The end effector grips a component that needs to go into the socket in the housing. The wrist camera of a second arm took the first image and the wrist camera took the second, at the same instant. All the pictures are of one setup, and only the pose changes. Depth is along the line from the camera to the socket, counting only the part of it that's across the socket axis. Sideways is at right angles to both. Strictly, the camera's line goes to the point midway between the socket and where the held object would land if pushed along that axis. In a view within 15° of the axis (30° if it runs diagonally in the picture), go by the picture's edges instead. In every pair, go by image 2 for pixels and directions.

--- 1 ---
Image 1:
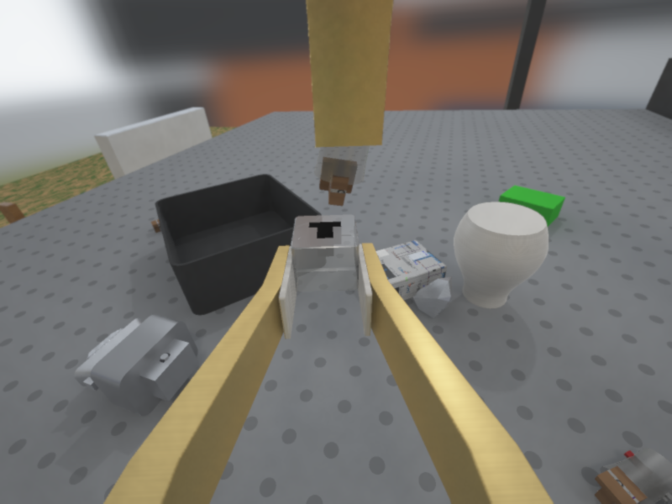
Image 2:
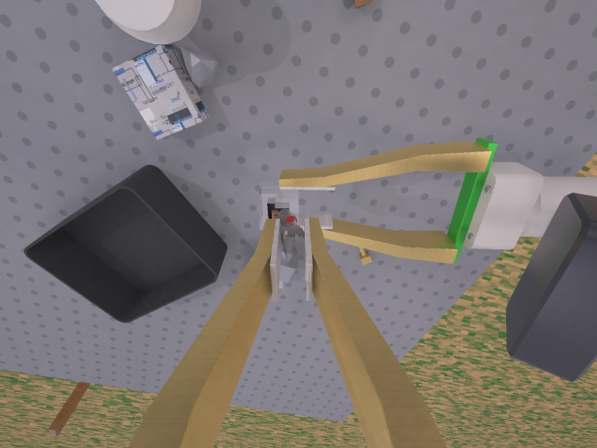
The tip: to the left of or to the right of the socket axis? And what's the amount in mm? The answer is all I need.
3.0 mm right
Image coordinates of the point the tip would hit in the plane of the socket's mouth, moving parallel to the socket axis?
(284, 206)
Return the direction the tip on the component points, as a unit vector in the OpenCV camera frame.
[-0.21, -0.33, 0.92]

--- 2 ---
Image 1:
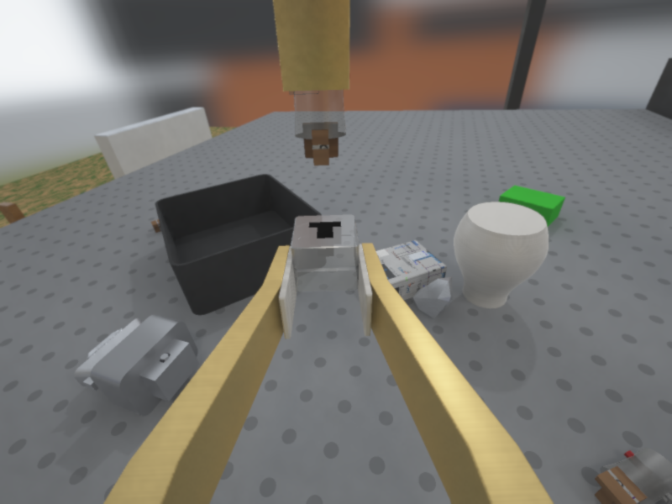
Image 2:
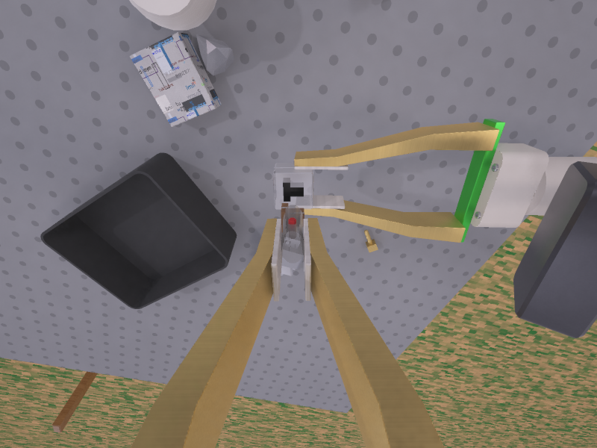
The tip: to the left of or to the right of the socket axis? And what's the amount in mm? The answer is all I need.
0.0 mm
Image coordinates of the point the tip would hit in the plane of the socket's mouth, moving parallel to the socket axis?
(293, 192)
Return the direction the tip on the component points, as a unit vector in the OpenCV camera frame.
[-0.01, -0.50, 0.87]

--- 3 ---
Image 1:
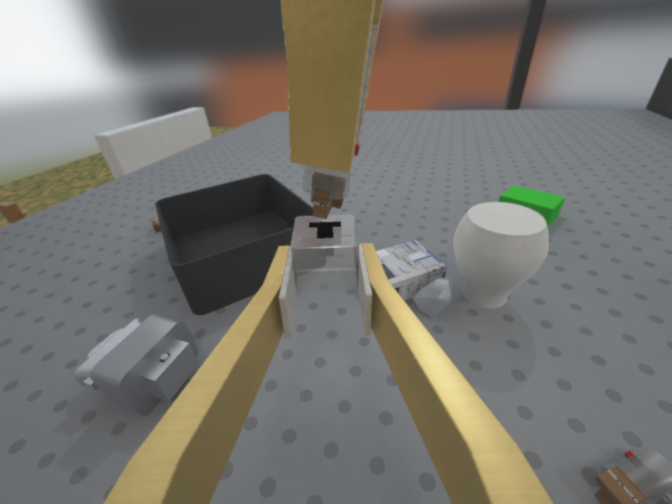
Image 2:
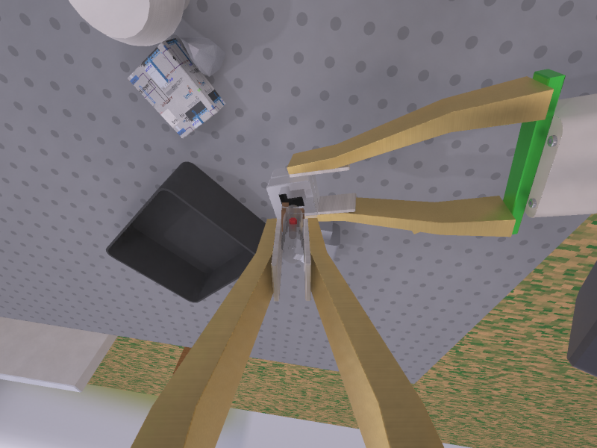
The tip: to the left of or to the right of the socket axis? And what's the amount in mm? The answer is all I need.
1.7 mm right
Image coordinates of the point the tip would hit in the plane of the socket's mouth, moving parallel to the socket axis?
(295, 202)
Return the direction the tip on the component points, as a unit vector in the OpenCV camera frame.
[-0.01, -0.50, 0.87]

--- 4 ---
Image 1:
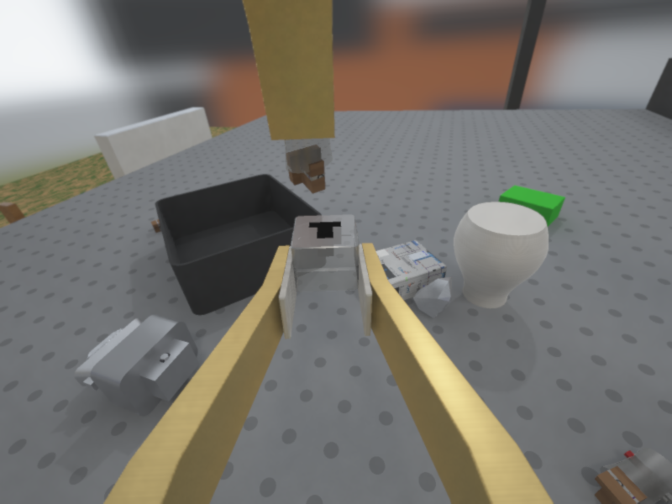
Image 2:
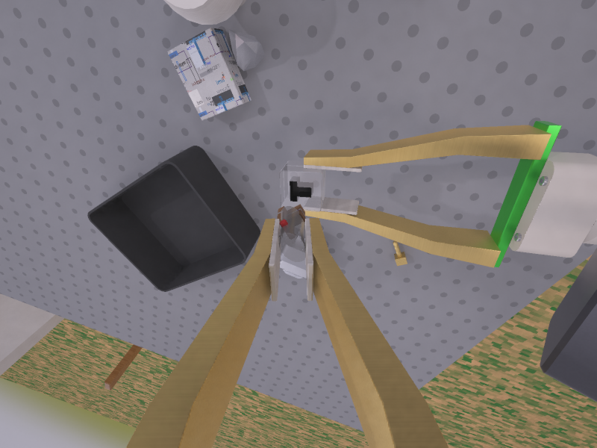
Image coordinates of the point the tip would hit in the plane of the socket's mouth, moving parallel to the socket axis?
(299, 198)
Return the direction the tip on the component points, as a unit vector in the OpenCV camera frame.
[-0.01, -0.50, 0.87]

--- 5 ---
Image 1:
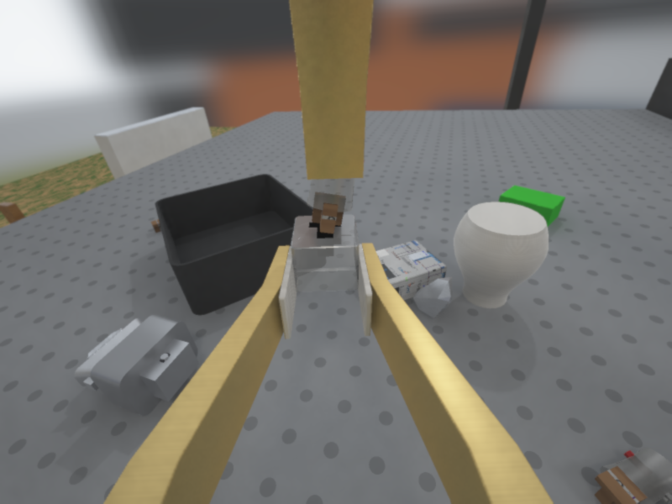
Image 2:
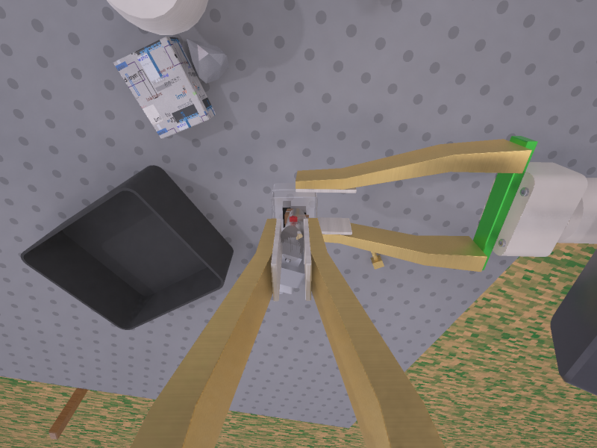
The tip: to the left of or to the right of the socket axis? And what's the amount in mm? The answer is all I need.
2.2 mm right
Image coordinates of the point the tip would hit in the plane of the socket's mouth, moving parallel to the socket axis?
(298, 216)
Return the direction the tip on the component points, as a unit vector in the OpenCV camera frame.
[0.09, -0.34, 0.94]

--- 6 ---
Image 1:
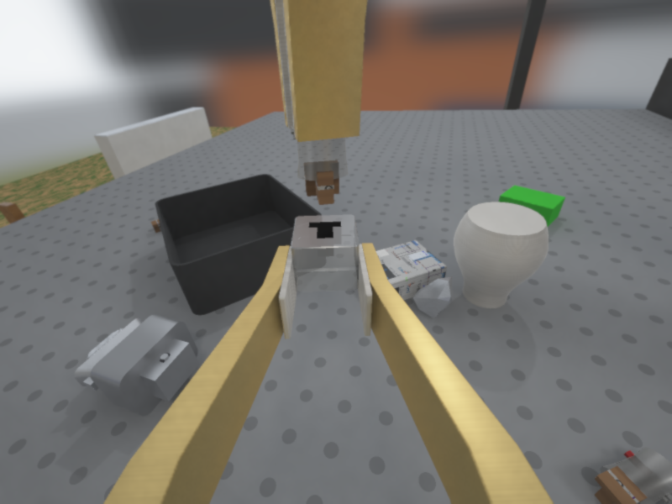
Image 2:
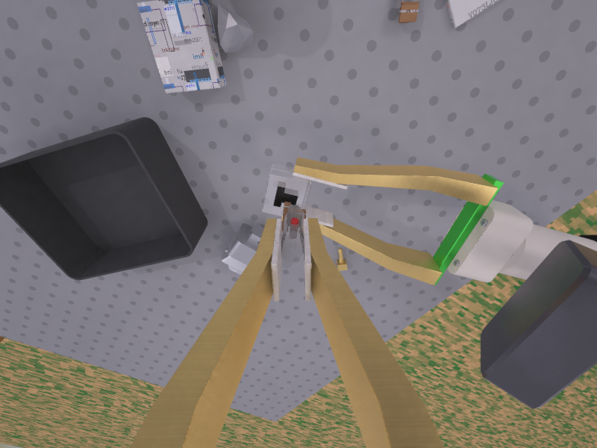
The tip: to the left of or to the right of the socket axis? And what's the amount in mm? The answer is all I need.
5.5 mm right
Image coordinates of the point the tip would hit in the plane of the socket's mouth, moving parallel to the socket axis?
(294, 199)
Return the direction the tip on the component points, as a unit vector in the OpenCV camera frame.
[0.02, -0.50, 0.87]
